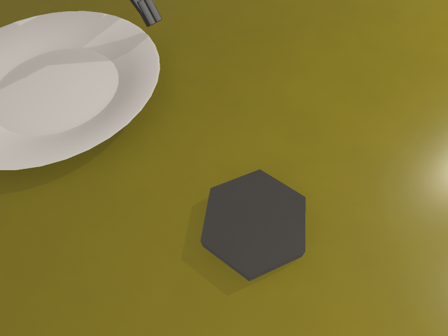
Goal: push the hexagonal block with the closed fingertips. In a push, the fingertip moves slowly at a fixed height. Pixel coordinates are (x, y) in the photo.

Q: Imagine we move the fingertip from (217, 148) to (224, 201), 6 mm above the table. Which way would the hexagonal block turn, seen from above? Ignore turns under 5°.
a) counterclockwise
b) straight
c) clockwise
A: a
